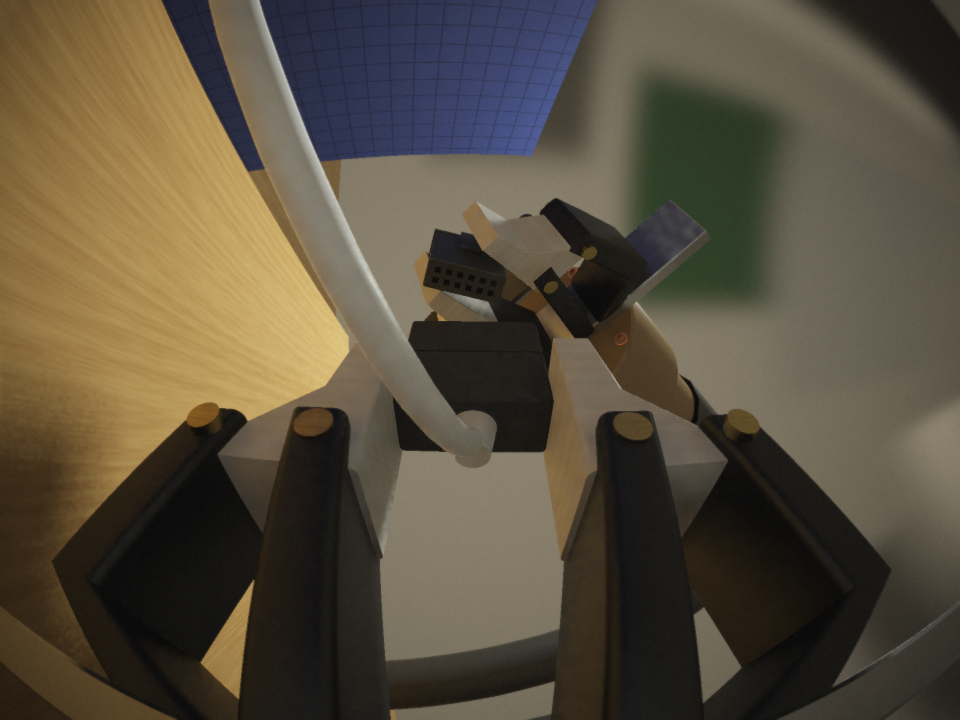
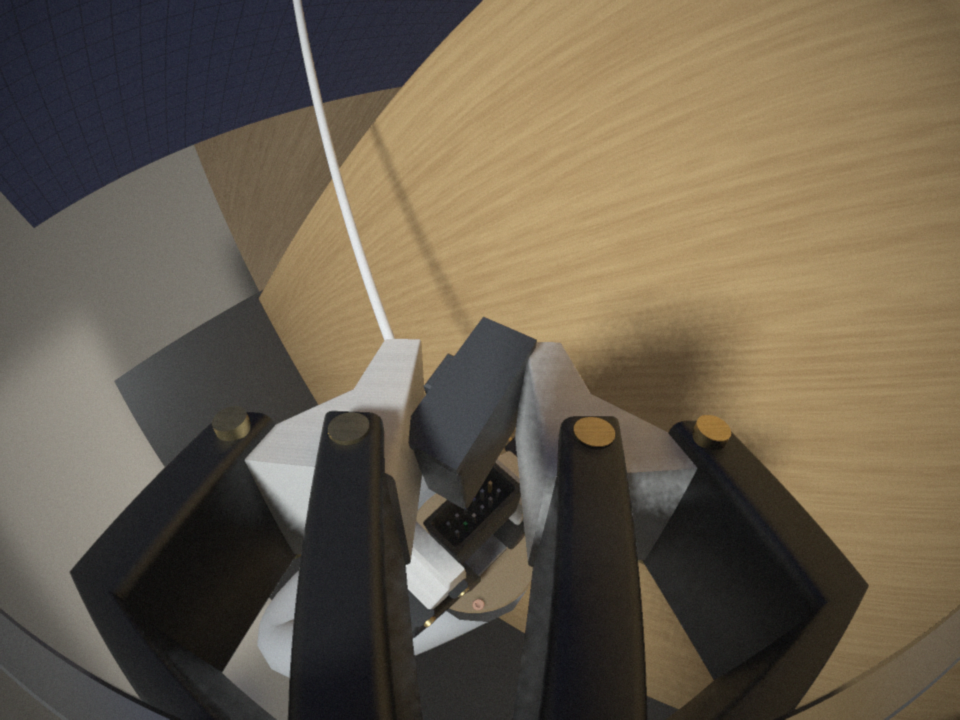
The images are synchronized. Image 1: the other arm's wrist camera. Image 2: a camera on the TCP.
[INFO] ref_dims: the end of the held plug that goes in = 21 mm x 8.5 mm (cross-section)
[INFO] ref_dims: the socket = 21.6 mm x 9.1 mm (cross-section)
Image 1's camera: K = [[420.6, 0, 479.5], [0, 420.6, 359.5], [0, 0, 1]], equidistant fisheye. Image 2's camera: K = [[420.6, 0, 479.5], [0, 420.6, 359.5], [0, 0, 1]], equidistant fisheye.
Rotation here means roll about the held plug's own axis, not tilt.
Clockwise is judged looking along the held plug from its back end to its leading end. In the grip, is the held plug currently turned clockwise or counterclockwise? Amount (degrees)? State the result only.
29.4° clockwise
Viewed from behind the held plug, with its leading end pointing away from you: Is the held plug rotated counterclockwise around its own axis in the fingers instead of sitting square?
No
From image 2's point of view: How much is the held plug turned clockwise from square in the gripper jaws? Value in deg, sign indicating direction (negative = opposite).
29.4
